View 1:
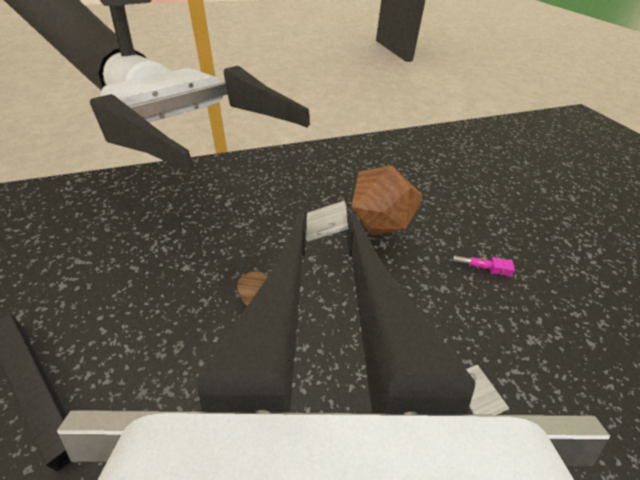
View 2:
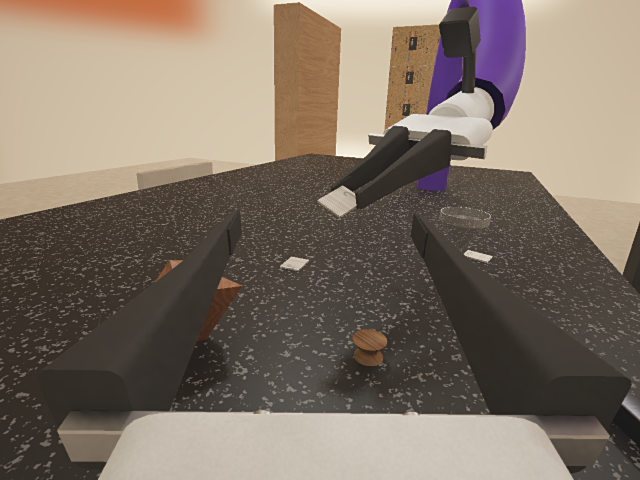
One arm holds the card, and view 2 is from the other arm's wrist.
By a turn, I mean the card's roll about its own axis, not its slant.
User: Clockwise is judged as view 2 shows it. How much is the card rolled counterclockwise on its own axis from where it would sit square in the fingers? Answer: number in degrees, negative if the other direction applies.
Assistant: -21

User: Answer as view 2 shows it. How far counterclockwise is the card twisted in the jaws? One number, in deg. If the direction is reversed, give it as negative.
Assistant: -21

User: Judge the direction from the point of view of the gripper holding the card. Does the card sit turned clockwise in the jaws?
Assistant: No

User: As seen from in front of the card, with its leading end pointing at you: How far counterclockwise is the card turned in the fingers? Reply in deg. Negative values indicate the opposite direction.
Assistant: -21
